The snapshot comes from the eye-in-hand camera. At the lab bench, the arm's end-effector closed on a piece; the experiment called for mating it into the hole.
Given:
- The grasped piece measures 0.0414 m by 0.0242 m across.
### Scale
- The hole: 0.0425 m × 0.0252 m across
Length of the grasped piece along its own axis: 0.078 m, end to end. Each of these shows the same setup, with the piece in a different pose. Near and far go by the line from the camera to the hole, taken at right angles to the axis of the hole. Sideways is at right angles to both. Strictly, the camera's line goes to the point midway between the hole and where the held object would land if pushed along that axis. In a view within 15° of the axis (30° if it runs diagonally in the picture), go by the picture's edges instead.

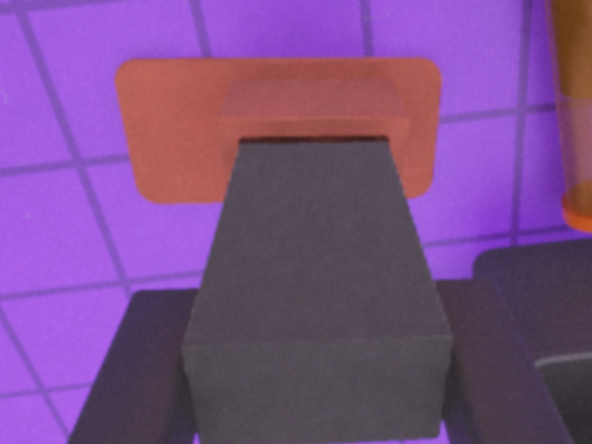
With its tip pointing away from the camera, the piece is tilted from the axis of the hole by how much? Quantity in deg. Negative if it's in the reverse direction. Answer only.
0.0
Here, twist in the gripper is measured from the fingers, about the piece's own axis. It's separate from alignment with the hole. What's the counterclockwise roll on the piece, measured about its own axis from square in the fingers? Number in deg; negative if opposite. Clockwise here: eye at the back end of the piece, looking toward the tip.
0.0
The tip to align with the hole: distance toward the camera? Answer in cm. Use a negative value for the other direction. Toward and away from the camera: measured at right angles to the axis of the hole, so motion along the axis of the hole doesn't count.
0.00
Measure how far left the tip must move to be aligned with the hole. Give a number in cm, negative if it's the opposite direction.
0.00
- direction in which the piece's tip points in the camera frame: [-0.08, -0.49, 0.87]

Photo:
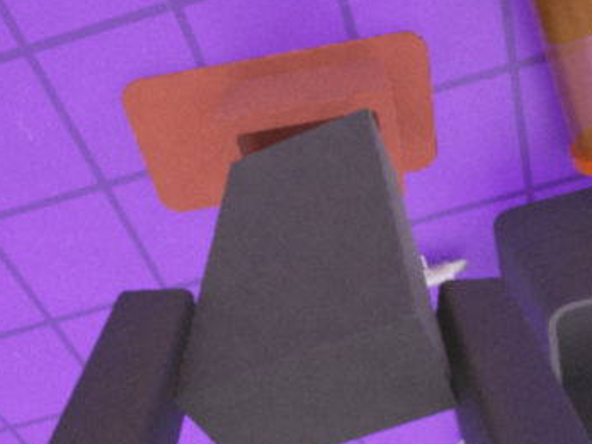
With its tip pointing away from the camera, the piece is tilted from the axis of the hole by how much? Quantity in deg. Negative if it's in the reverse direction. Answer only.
-3.7
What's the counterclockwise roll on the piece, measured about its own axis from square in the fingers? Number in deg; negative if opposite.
23.3
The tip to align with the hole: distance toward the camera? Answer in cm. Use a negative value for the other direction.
-0.29
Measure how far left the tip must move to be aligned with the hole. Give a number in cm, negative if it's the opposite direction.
0.02
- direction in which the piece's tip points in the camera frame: [-0.08, -0.55, 0.83]

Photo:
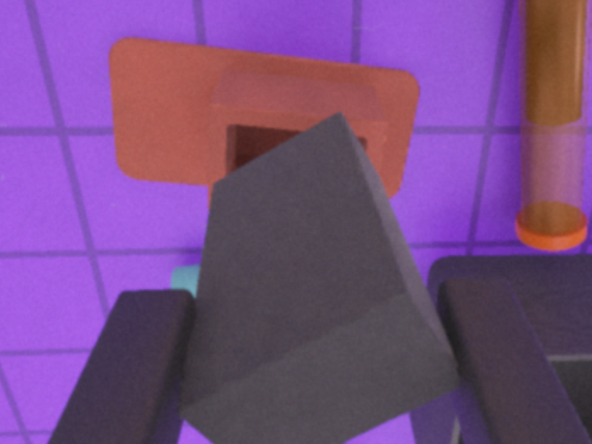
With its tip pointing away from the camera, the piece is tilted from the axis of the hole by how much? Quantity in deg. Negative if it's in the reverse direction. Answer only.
-0.3
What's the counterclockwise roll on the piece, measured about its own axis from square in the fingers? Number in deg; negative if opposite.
29.0
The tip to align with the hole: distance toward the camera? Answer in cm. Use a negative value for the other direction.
-0.34
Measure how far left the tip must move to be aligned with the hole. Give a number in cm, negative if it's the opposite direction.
0.08
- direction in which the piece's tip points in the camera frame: [-0.15, -0.50, 0.85]

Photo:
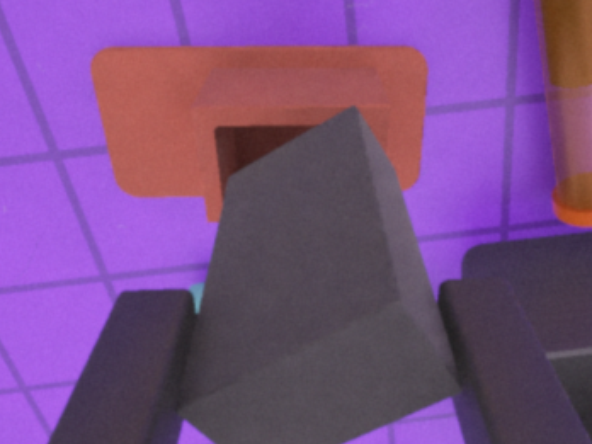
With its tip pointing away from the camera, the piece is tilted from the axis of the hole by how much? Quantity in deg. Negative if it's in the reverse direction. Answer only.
-2.3
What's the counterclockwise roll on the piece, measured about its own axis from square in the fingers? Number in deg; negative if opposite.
31.0
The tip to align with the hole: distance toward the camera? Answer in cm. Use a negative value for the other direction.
0.17
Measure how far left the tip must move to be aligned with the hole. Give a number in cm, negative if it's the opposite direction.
0.51
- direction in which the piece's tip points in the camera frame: [-0.09, -0.53, 0.84]

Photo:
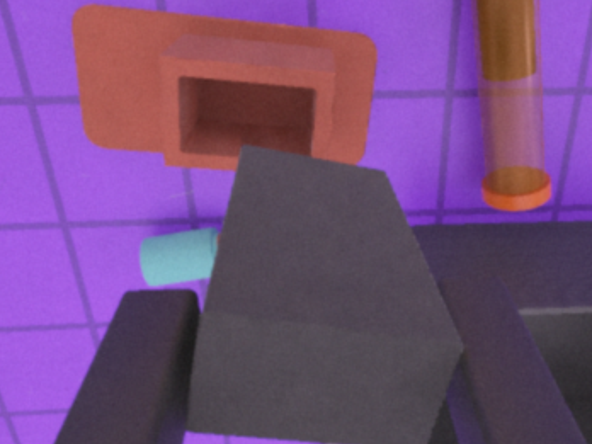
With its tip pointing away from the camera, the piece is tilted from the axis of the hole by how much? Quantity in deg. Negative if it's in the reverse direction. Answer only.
2.7
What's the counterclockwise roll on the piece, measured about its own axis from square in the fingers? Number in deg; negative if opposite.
-12.8
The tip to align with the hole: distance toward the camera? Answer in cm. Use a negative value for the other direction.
1.05
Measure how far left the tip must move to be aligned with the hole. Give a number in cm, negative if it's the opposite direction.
2.08
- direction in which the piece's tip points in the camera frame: [-0.11, -0.42, 0.90]

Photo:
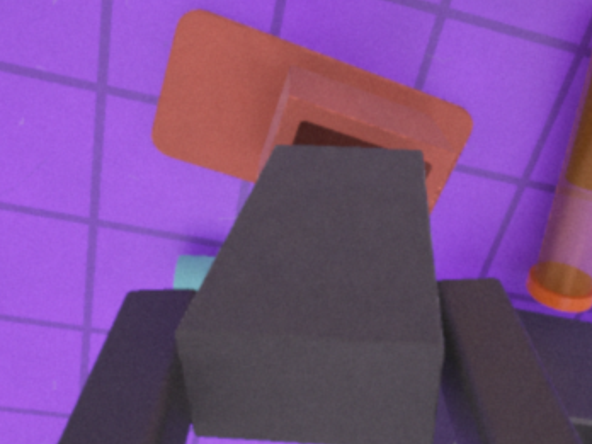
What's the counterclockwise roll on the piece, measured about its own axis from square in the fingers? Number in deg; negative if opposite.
0.0
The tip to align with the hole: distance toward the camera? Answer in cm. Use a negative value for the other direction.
-0.24
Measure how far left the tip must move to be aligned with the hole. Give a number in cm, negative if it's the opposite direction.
-0.21
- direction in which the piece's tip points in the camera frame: [0.06, -0.47, 0.88]

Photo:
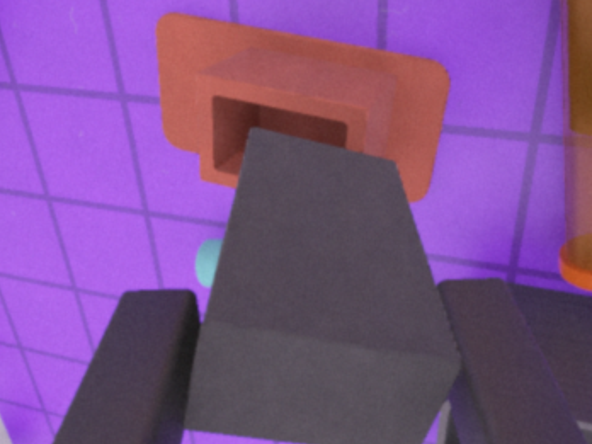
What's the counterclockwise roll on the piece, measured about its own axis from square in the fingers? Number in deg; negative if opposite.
-15.3
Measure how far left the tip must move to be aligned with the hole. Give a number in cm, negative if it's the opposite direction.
1.49
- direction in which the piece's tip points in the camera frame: [-0.08, -0.49, 0.87]
